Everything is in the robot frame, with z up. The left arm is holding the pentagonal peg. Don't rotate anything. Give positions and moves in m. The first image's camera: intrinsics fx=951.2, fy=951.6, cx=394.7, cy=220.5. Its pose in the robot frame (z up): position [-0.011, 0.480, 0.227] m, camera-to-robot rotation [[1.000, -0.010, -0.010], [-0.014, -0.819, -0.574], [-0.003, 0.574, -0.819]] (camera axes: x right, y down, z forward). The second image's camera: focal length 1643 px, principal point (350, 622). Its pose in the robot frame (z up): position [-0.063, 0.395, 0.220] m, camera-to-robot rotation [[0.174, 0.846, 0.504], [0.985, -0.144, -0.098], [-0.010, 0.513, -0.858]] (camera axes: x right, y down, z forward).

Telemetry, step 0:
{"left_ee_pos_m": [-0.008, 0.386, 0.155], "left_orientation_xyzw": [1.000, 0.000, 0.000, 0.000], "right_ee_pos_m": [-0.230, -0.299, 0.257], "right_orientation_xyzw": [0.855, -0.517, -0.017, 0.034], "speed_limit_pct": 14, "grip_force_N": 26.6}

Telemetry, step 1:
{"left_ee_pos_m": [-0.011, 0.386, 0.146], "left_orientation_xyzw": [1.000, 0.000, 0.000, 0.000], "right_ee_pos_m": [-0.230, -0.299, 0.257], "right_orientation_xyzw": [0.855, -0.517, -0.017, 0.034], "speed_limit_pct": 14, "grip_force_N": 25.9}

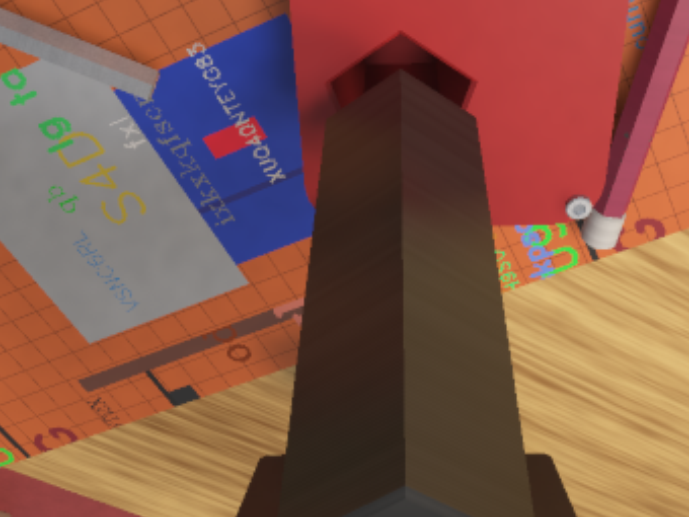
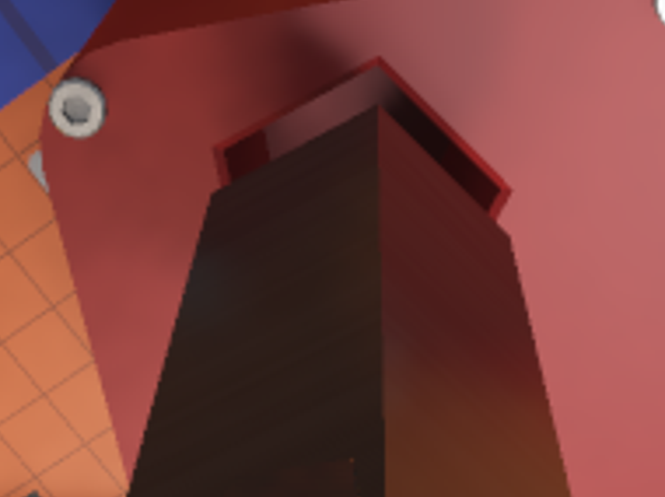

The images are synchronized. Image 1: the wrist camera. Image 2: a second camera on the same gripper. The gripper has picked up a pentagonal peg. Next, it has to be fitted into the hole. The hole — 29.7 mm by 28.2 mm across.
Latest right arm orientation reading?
[0.855, -0.517, -0.017, 0.034]
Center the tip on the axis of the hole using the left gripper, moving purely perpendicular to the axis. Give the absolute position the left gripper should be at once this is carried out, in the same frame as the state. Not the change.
[-0.011, 0.386, 0.146]
